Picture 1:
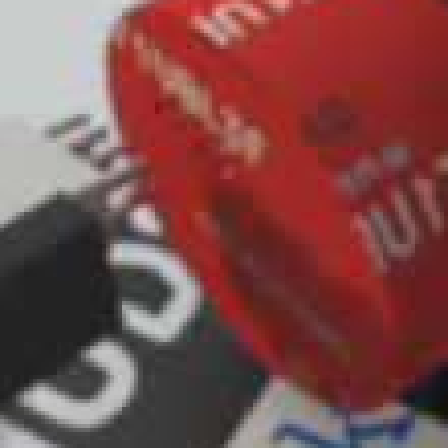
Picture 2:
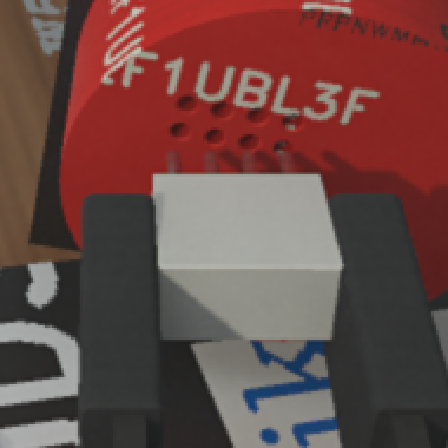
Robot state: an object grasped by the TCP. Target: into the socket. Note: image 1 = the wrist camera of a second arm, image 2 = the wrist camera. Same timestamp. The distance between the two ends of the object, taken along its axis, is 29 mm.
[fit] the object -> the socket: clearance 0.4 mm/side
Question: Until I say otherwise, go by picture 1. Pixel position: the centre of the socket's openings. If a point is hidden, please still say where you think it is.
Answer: (189, 126)
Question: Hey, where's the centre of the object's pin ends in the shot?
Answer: (118, 154)
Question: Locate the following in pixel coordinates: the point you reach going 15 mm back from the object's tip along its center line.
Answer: (27, 197)
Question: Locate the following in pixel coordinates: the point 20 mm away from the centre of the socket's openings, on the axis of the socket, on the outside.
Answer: (72, 196)
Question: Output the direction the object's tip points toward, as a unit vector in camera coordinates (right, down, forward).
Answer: [0.67, -0.35, 0.66]
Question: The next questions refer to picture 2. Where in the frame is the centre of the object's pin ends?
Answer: (228, 172)
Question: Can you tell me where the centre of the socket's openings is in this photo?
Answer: (235, 127)
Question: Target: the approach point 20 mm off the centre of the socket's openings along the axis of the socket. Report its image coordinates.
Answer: (235, 225)
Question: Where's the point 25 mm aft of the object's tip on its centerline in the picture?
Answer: (244, 285)
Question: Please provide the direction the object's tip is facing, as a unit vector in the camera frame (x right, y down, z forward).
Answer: [0.00, -0.58, 0.81]
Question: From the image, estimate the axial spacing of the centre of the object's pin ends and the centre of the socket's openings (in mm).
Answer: 11.2 mm
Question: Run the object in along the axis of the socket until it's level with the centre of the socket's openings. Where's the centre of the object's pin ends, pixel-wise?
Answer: (228, 120)
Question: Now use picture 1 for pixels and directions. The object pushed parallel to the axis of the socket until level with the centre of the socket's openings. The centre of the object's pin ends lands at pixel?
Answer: (183, 115)
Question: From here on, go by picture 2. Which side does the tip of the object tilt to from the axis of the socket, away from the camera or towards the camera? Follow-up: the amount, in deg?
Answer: away, 9 deg
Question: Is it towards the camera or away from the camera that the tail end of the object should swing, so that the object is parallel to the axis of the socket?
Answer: away
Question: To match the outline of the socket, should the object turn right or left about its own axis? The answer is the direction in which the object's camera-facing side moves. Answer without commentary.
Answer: right
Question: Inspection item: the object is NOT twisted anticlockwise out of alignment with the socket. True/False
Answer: False
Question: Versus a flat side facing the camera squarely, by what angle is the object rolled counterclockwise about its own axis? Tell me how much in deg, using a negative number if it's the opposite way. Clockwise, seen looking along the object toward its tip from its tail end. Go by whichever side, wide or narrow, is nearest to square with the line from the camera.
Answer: -10
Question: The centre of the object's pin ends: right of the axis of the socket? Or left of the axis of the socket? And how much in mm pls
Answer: left, 1.1 mm
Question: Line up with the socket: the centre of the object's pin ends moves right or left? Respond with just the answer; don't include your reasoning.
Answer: right
